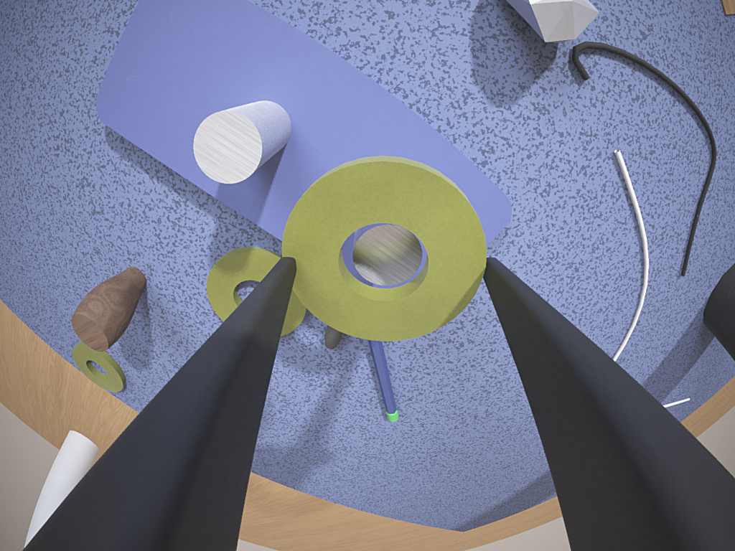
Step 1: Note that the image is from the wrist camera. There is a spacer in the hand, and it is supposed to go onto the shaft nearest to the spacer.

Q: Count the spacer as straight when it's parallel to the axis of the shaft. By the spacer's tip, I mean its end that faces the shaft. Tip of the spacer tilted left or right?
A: Right
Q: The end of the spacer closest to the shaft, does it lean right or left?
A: It leans right.
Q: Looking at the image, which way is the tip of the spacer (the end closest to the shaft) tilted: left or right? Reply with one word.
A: right
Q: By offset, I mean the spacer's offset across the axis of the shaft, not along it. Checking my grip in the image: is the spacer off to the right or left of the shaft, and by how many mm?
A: Left, 1.0 mm
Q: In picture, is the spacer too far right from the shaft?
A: No
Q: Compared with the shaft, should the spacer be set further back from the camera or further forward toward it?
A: Further back
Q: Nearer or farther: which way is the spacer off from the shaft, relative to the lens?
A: Nearer
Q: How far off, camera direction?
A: 6.5 mm too close to the camera.
